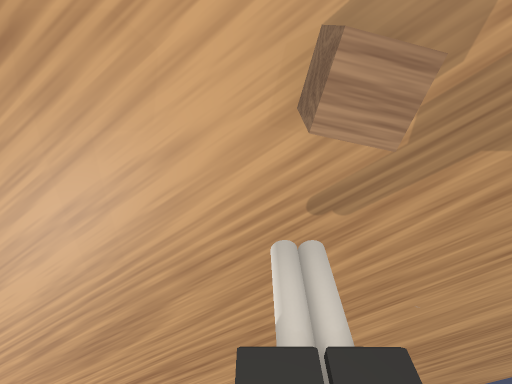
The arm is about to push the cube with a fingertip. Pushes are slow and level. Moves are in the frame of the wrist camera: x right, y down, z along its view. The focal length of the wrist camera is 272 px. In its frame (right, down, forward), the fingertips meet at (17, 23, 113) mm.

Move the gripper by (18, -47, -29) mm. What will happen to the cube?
It slides, and turns counterclockwise by about 15° (seen from above).

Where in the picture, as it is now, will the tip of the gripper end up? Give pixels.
(369, 116)

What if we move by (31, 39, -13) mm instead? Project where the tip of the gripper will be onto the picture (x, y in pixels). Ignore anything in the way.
(388, 362)

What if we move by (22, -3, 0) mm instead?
(350, 242)

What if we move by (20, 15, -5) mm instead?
(349, 288)

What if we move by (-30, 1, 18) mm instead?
(229, 242)

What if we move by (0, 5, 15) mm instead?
(292, 251)

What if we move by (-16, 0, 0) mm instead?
(258, 248)
